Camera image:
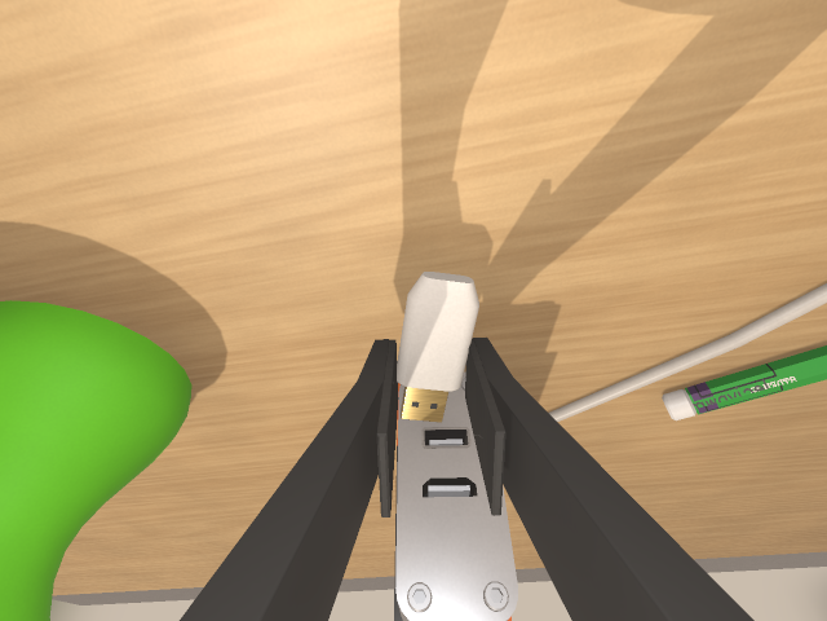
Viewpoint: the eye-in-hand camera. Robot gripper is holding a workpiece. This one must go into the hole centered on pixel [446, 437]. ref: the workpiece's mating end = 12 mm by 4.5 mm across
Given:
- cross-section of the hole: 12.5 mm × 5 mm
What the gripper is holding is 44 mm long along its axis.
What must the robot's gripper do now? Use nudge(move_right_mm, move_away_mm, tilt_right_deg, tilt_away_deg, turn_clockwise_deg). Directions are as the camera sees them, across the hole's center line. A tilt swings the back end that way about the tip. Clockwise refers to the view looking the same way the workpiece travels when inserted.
nudge(7.5, -4.3, -8, -23, 0)

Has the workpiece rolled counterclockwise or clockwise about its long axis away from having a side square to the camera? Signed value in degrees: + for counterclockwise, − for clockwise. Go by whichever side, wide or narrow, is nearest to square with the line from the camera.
+10.1
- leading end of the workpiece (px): (421, 416)
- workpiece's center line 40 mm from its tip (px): (445, 290)
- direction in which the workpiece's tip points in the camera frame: [-0.15, 0.89, 0.42]
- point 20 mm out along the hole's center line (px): (449, 401)
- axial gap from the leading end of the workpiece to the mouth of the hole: 4.0 mm
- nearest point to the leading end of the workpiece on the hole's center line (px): (446, 431)
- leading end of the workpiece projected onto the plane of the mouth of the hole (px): (421, 422)
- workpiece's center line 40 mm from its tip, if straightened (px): (420, 326)
